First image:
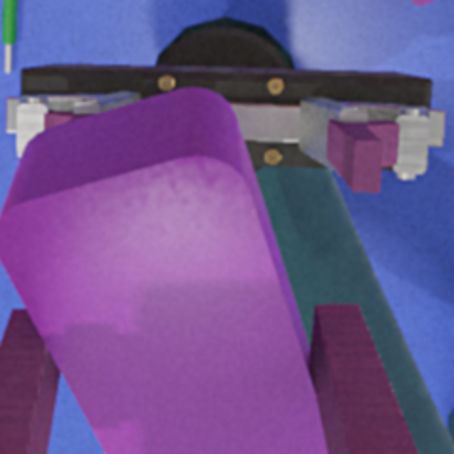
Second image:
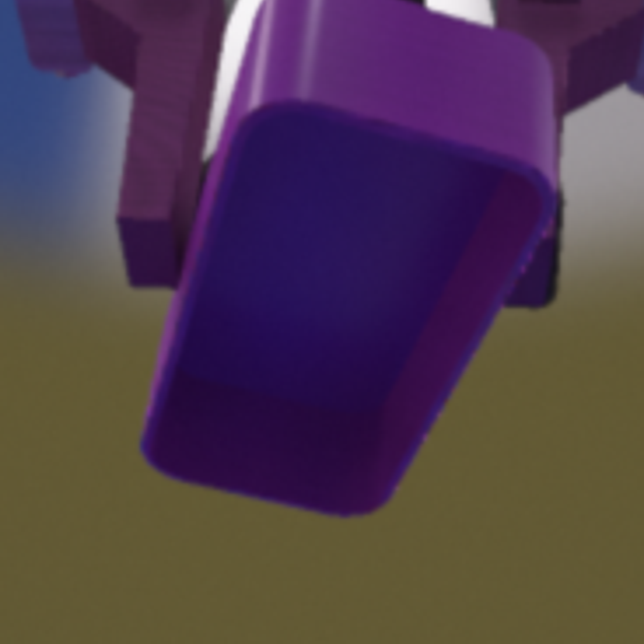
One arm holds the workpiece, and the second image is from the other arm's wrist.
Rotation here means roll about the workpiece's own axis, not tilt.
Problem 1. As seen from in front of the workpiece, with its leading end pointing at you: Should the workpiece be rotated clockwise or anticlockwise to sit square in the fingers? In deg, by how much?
anticlockwise, 17°
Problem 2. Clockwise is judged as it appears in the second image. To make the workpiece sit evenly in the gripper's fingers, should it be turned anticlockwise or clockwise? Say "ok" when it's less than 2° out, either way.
anticlockwise
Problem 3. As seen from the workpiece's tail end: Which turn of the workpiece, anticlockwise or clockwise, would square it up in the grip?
clockwise
